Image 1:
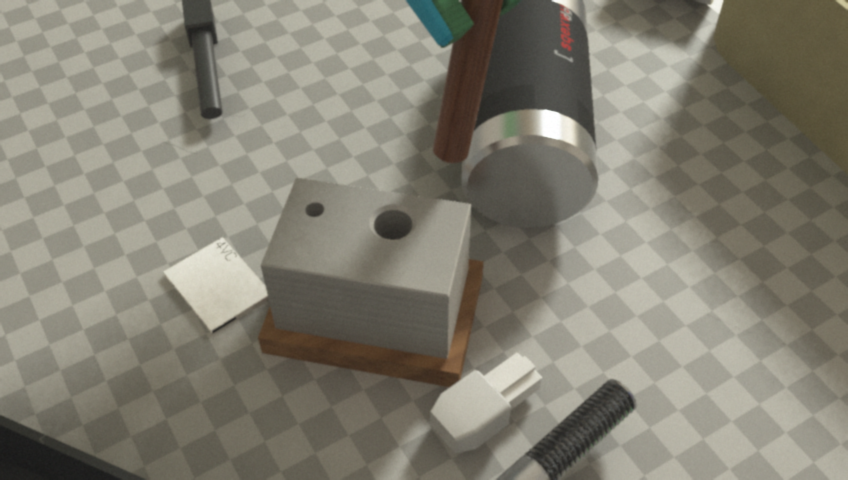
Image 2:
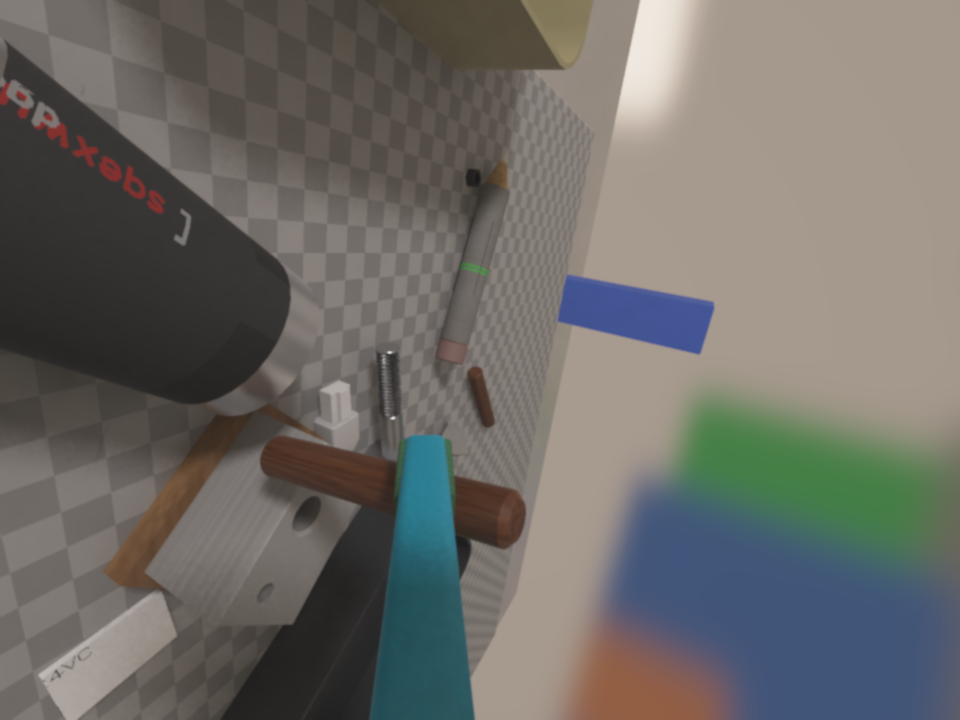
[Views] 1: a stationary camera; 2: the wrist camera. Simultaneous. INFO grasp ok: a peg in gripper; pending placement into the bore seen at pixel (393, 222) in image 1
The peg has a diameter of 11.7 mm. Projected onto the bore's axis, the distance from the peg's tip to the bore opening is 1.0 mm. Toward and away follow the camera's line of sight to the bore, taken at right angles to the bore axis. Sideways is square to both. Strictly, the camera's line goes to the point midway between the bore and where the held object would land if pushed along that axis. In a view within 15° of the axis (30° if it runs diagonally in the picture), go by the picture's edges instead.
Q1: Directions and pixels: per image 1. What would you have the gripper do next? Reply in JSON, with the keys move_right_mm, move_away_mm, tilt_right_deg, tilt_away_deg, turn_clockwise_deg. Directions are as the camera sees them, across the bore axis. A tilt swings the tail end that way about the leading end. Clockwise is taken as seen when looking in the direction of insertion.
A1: {"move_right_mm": -18.1, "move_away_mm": -26.8, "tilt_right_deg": -9, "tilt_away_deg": -8, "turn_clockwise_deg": 0}

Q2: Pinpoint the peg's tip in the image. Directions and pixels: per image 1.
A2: (449, 155)

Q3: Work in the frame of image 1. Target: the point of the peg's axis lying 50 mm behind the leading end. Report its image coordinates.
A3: (478, 18)

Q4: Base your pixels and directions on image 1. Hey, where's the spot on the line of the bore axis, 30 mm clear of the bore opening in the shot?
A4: (389, 153)

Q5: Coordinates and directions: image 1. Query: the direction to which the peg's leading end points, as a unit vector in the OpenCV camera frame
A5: [-0.14, 0.72, 0.68]

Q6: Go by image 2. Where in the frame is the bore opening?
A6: (310, 515)

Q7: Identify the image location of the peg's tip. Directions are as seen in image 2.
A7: (275, 455)

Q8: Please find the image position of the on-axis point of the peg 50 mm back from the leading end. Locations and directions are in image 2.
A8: (419, 494)

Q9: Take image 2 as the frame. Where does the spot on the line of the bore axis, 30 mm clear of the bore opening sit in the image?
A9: (382, 554)

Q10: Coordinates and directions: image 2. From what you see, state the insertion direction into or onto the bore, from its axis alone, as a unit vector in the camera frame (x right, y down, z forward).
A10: [-0.88, -0.26, 0.40]

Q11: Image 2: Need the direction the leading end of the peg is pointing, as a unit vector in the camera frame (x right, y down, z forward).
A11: [-0.87, -0.07, 0.48]

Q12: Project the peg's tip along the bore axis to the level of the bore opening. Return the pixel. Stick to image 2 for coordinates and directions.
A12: (272, 454)

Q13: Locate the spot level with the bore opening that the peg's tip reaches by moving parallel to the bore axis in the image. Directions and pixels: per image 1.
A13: (449, 157)

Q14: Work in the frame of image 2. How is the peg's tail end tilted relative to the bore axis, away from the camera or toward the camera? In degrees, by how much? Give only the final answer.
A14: Toward, 10 degrees

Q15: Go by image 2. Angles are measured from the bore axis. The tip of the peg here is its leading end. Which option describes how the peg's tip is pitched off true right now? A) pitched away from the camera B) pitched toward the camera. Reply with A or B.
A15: A
